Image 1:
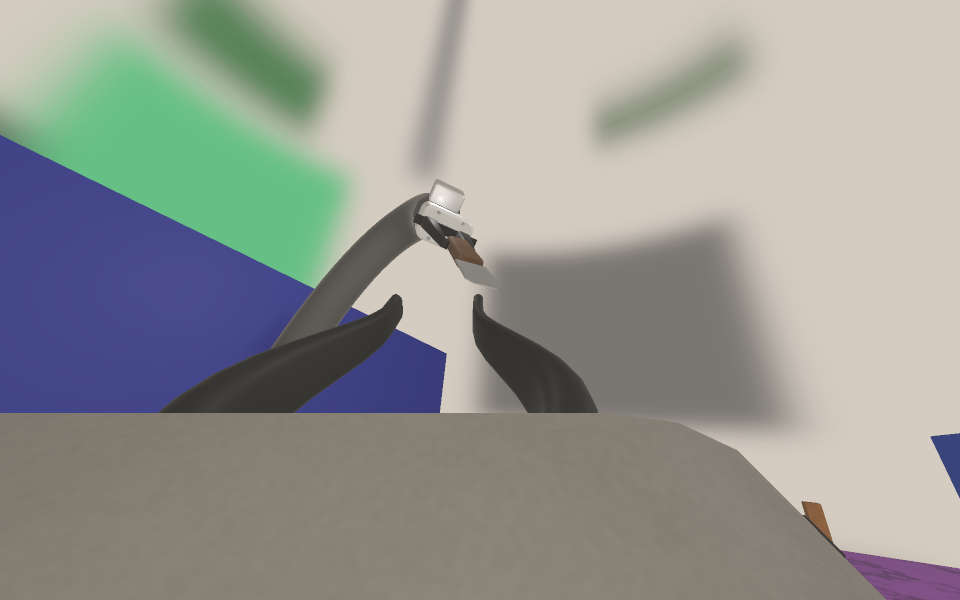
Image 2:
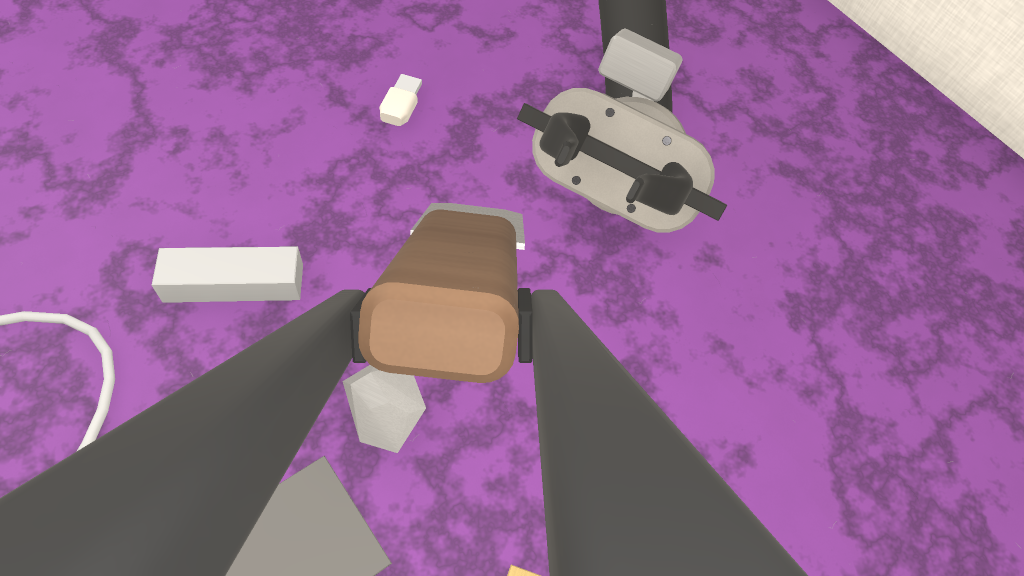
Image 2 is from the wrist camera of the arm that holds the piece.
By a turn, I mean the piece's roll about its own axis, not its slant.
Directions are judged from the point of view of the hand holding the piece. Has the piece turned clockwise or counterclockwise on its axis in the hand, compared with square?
clockwise
